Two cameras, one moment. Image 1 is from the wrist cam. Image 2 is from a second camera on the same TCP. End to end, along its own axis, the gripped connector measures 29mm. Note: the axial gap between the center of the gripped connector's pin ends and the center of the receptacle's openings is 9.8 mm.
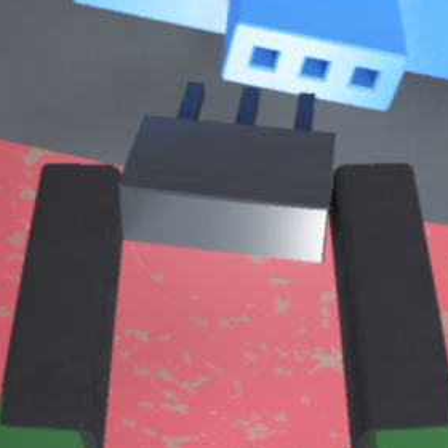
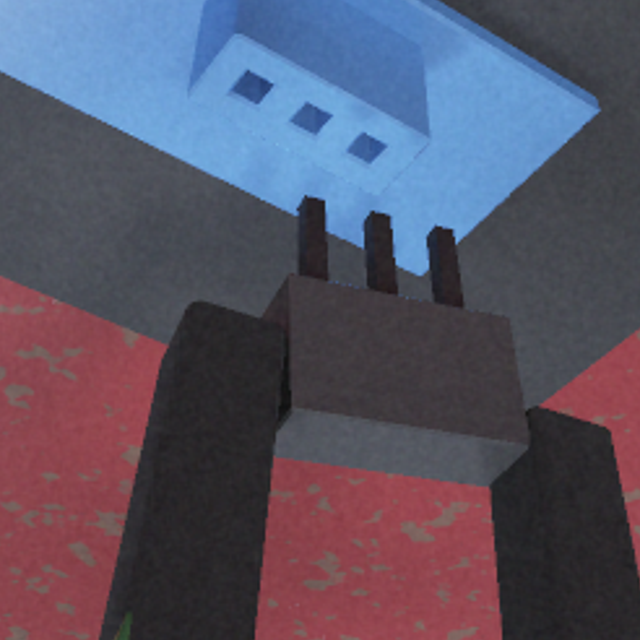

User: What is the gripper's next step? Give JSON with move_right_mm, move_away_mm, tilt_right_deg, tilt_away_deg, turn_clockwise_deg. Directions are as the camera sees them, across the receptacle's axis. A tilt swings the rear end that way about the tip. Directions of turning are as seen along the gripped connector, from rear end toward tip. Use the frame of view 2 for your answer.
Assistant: {"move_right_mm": -7.6, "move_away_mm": -6.2, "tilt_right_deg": -3, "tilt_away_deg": -7, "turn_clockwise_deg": 12}
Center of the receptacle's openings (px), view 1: (314, 69)
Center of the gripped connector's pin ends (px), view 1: (251, 94)
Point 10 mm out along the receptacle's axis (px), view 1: (315, 111)
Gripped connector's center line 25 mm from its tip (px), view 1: (225, 207)
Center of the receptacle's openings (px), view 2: (311, 121)
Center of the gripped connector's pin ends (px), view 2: (376, 219)
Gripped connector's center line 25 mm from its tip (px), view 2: (393, 419)
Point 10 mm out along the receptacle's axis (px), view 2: (308, 179)
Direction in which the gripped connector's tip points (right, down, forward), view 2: [-0.07, -0.72, 0.69]
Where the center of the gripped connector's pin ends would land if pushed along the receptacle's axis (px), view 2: (375, 161)
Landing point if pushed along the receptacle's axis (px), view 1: (253, 53)

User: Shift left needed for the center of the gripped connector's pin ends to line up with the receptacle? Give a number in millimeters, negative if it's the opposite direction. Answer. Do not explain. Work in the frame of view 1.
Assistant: -9.3

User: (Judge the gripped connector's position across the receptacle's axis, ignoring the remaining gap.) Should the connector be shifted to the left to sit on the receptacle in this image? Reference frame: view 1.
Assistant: No
